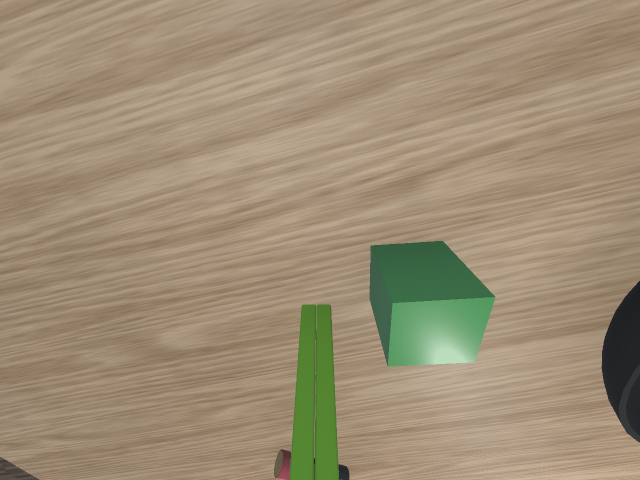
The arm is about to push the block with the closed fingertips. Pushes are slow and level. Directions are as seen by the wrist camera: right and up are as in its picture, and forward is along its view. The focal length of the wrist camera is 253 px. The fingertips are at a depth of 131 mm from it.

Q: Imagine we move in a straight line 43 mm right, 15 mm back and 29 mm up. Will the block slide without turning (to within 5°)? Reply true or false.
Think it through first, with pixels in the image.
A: The push goes from (316, 314) to (410, 260).
In the image, it goes mostly right.
The center of mass is at (417, 298). Projected to the push's height, it's at (412, 287).
The push's line passes above the center of mass.
Pushing right, above the center of mass, turns it clockwise.
Answer: false

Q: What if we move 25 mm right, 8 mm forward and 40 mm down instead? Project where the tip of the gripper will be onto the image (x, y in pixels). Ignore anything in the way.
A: (362, 383)
